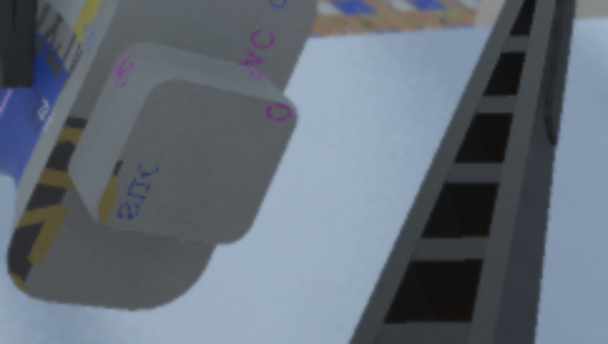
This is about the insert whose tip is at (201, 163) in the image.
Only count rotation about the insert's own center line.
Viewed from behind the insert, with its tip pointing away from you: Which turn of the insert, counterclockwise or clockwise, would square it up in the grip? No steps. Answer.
clockwise
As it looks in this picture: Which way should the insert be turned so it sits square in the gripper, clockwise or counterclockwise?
counterclockwise
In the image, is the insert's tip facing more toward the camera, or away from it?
toward
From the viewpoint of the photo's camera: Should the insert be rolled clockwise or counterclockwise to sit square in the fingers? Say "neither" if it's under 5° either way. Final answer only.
counterclockwise
